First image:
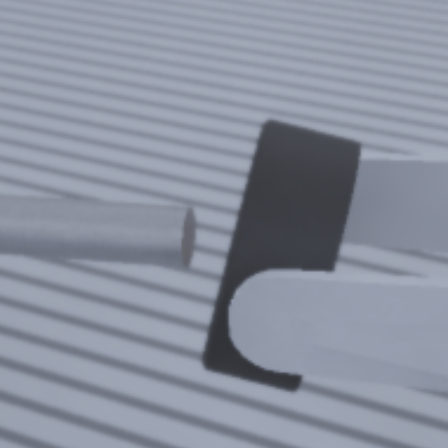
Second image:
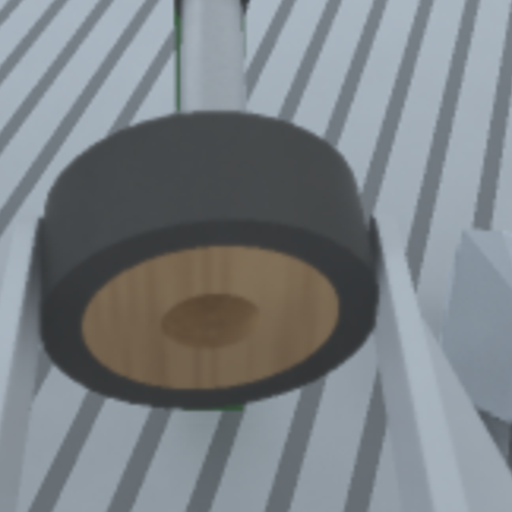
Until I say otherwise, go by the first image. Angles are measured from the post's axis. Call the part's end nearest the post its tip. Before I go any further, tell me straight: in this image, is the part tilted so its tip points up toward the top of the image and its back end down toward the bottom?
Yes

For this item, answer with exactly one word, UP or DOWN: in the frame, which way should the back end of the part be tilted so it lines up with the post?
UP

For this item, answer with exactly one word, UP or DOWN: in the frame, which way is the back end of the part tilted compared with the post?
DOWN

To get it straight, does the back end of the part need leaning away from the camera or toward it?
Toward the camera

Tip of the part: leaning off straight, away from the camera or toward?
Toward

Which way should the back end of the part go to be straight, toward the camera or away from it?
Toward the camera, by 10°.

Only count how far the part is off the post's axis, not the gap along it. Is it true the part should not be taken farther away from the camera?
No

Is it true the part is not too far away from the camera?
Yes
